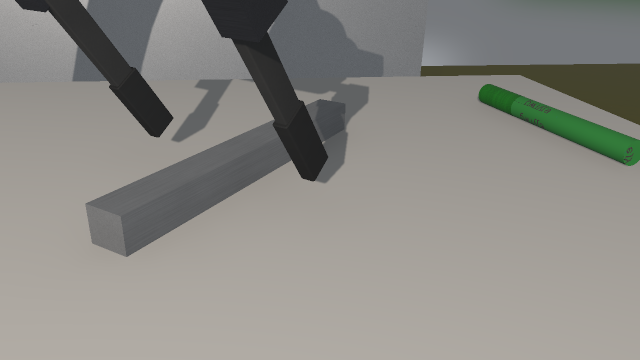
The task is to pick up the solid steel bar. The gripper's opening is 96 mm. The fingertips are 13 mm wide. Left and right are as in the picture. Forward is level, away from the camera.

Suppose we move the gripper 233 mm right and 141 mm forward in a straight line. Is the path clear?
No
